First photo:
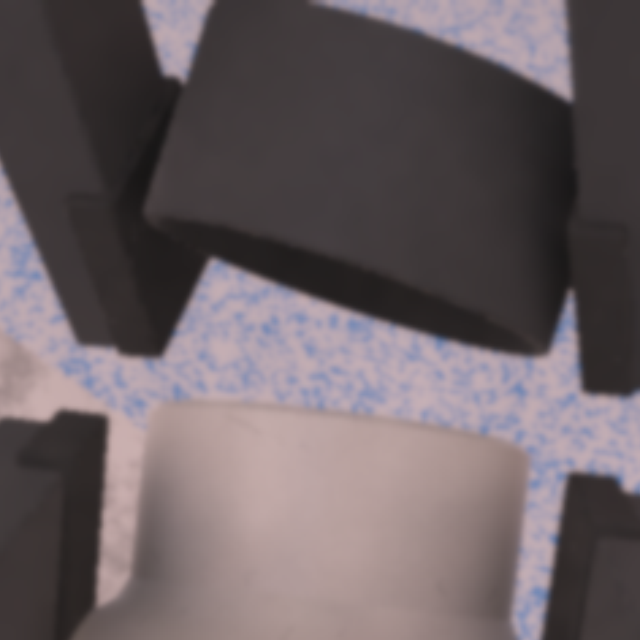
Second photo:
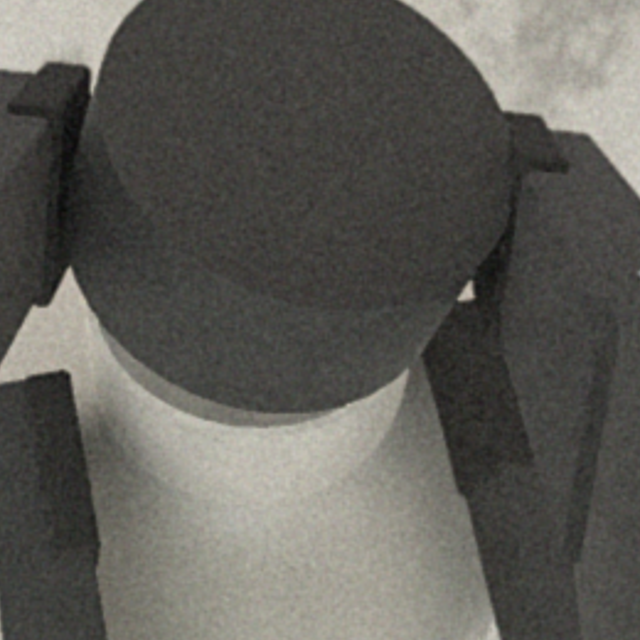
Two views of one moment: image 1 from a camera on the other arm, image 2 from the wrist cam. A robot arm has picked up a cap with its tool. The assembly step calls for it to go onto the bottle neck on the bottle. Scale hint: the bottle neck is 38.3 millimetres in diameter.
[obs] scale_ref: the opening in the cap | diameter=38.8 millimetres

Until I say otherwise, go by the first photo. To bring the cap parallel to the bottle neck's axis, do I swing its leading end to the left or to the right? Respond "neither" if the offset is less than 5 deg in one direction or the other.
right

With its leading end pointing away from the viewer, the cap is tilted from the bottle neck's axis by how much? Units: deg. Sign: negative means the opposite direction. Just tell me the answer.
3

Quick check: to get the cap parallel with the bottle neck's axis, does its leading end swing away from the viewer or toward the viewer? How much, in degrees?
3 deg toward

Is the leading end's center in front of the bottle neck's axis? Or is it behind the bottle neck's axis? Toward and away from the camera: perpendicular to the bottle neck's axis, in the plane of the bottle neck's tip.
in front
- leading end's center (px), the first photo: x=347, y=289
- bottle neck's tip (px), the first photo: x=341, y=429
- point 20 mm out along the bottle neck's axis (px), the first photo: x=364, y=227
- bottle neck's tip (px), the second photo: x=255, y=283
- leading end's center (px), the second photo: x=259, y=239
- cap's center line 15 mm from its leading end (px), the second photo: x=298, y=155
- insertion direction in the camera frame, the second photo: [-0.09, 0.56, 0.82]
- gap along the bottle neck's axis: 13.3 mm
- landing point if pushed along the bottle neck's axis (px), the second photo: x=253, y=307
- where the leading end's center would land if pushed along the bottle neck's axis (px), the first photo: x=332, y=425
